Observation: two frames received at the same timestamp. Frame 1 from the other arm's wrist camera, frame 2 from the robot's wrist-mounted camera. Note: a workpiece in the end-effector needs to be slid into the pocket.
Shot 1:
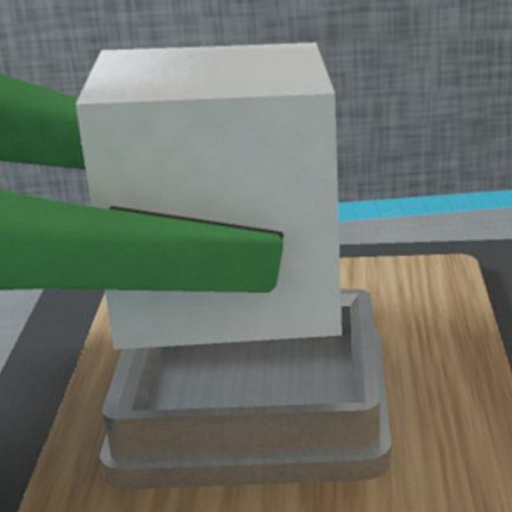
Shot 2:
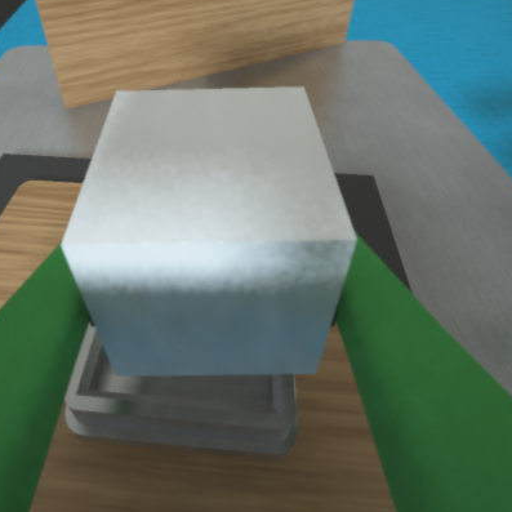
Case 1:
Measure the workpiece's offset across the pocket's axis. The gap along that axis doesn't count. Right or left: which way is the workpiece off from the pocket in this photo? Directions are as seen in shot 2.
It's off to the right.
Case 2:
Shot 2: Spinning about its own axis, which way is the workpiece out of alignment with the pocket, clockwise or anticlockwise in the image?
It's out anticlockwise.
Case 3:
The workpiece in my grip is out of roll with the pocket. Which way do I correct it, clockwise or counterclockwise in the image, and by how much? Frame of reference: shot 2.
Clockwise, by 4.7°.
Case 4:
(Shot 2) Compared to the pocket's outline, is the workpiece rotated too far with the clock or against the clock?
against
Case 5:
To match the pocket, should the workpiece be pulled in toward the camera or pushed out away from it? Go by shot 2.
Pushed out
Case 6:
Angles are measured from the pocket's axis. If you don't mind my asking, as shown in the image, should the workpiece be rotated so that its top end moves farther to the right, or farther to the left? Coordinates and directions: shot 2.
Its top end should move 1.9° farther to the right.
